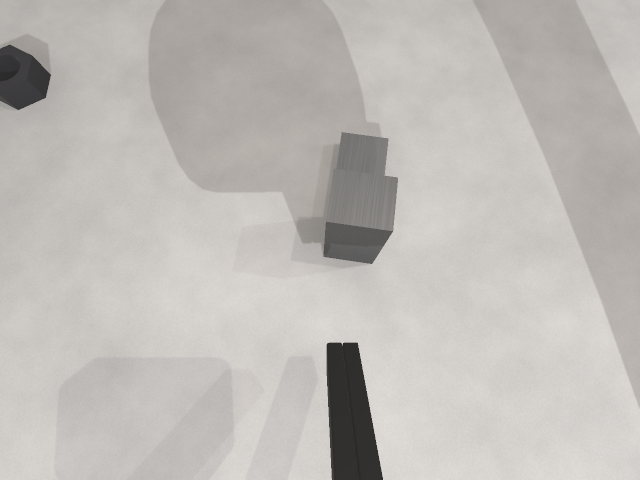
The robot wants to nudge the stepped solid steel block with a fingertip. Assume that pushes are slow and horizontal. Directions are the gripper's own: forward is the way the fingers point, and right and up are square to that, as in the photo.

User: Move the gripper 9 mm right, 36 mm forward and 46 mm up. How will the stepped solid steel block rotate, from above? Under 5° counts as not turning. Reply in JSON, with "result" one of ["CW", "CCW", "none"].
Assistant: {"result": "none"}
